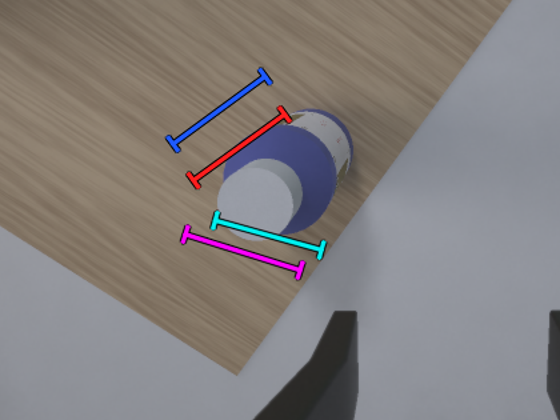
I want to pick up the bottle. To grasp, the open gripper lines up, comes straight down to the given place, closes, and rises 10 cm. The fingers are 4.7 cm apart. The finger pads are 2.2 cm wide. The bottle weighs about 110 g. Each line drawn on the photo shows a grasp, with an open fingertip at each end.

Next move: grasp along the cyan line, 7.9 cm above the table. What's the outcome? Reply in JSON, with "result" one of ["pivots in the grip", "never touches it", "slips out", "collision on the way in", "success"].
{"result": "slips out"}
